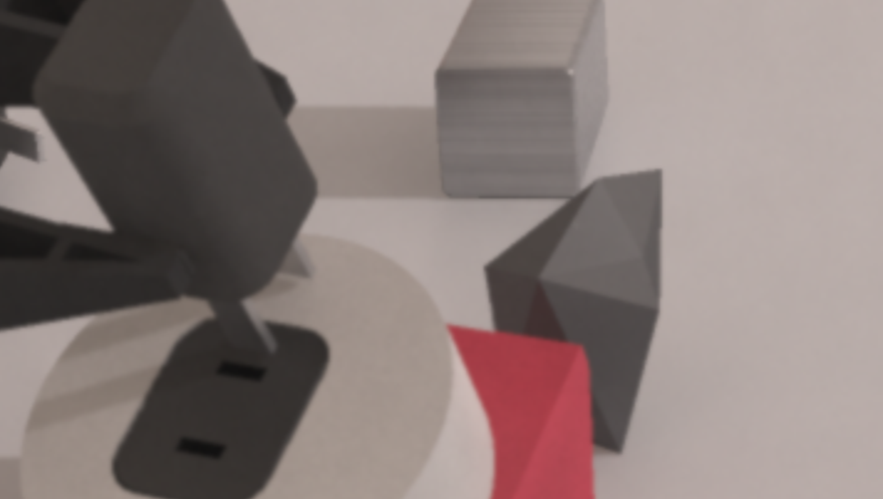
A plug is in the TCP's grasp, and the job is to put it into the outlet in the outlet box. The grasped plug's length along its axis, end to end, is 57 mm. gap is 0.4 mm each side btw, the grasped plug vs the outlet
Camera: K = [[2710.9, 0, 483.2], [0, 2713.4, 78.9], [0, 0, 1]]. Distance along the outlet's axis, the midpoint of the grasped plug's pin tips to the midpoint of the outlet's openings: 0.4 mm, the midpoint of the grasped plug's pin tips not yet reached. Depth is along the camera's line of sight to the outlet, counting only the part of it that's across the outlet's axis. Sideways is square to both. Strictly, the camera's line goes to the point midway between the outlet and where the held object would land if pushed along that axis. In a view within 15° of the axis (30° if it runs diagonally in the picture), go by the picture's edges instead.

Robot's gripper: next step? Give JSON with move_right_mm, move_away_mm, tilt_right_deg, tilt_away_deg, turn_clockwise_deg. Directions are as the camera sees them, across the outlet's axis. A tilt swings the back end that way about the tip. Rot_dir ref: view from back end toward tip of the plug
{"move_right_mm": -12.6, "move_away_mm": -10.9, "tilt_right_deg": 2, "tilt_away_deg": 1, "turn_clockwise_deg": -2}
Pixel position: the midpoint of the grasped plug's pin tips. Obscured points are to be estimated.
[275, 309]
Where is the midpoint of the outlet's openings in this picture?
[221, 409]
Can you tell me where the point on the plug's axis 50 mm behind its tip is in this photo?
[141, 70]
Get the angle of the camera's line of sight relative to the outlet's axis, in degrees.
42°
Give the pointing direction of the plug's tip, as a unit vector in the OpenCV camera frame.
[0.28, 0.65, 0.71]
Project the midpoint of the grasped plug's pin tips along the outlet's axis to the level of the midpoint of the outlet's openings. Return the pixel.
[276, 311]
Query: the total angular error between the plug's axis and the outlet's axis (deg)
2°
